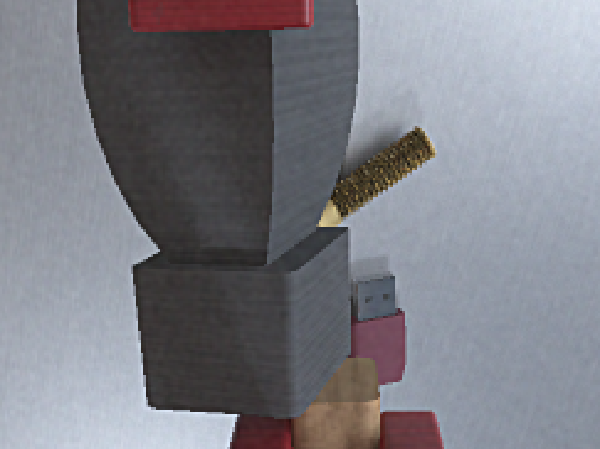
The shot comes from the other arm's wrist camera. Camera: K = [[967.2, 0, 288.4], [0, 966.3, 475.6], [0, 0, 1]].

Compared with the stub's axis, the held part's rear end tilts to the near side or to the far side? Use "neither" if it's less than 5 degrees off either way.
neither
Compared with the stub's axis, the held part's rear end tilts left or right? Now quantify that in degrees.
1 degree left
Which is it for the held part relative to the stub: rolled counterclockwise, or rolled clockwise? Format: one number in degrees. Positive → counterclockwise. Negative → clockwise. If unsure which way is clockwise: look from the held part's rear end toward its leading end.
-15
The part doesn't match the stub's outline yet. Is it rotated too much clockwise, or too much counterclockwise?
It's rotated too much clockwise.
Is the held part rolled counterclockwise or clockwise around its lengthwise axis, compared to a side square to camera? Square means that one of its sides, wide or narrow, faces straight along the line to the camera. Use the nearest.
Clockwise
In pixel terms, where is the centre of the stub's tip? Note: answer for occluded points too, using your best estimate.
(334, 378)
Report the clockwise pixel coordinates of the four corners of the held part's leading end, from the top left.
(143, 408), (219, 344), (353, 351), (299, 420)
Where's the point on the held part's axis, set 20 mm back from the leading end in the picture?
(246, 224)
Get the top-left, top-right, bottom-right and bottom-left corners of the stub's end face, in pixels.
(294, 358), (375, 356), (380, 401), (289, 403)
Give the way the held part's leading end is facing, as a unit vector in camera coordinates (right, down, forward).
[0.04, 0.91, 0.42]
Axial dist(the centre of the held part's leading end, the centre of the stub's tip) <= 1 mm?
Yes
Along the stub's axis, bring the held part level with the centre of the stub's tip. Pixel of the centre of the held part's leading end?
(255, 380)
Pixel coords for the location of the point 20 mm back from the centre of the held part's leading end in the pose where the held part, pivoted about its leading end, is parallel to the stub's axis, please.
(248, 224)
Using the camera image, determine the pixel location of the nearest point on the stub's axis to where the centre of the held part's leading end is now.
(334, 376)
